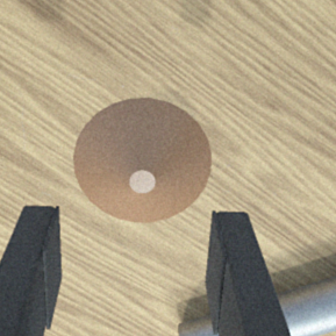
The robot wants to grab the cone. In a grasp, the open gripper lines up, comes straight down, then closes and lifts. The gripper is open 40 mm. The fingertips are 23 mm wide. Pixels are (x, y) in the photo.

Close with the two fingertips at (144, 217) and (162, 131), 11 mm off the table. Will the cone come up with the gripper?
No
